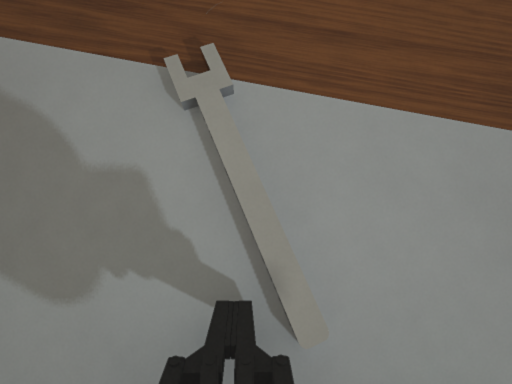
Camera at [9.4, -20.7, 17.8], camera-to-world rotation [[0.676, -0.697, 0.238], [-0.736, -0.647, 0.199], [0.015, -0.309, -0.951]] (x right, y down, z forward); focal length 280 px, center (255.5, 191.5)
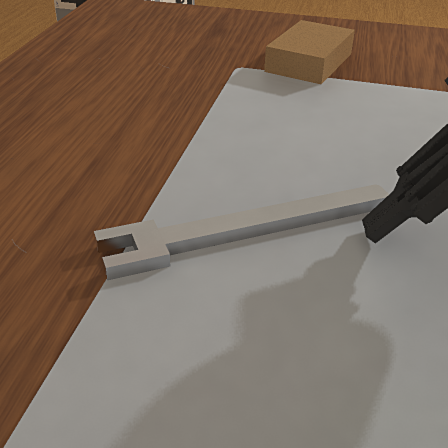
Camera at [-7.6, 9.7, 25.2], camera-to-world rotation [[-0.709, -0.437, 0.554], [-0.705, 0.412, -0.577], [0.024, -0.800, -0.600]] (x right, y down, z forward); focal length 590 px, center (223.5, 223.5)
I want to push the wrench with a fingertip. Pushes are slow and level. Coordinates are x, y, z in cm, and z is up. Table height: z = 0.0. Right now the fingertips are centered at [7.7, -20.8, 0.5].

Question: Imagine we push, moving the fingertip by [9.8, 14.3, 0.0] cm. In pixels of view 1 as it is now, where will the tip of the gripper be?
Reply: [188, 66]

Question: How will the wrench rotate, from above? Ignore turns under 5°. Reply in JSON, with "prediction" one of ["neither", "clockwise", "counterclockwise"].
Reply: {"prediction": "clockwise"}

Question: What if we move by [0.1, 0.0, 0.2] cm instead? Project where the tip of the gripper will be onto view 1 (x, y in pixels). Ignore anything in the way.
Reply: [235, 305]
